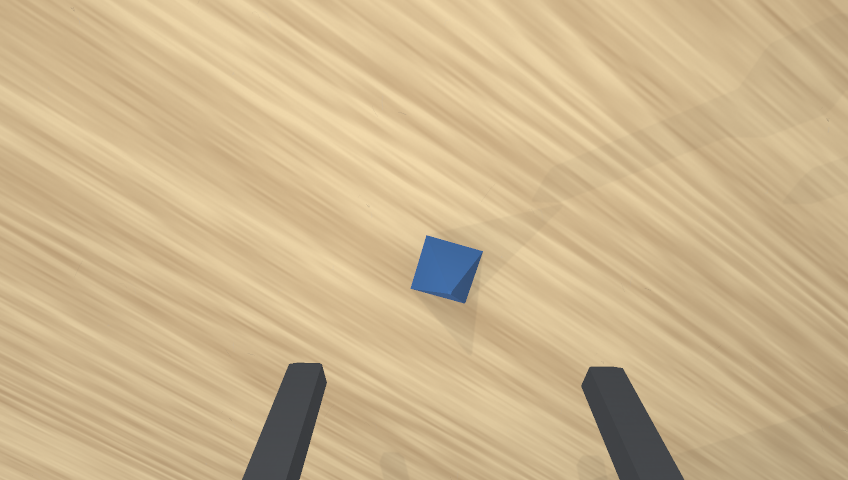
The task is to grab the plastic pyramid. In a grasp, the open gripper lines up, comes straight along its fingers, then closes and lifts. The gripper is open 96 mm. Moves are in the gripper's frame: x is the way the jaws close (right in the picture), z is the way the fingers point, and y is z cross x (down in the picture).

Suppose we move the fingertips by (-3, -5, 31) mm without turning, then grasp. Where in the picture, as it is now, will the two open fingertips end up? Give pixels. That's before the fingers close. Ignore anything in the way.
(336, 300) and (553, 303)

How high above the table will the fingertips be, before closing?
27 mm

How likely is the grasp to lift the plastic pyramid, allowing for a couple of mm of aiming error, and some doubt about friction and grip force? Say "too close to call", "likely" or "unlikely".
unlikely
